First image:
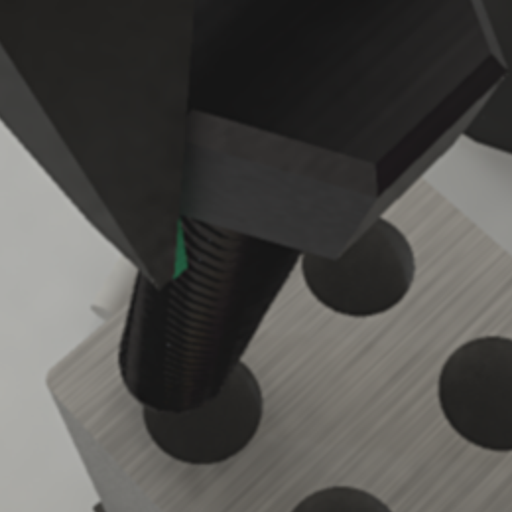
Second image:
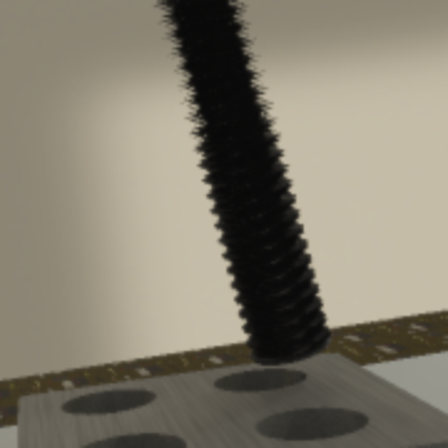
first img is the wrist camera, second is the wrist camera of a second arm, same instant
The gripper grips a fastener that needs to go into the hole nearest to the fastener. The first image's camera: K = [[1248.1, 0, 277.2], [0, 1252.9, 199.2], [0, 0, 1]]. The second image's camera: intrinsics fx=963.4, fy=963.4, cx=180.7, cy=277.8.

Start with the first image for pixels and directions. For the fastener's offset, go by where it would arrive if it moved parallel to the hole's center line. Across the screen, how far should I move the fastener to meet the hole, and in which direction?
4.0 mm to the right

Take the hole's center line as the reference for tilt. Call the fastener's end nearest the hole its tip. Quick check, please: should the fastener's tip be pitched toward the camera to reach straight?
Yes

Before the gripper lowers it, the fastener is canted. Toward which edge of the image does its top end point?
Right

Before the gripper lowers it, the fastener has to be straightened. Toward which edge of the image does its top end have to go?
Left

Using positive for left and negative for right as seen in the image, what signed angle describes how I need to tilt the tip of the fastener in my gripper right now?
-8°

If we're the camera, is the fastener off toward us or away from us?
away from us

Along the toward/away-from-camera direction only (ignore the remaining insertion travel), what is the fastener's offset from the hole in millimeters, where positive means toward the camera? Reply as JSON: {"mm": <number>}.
{"mm": -6.8}

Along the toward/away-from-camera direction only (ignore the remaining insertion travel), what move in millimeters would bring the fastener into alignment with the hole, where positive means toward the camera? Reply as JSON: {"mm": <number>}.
{"mm": 6.8}
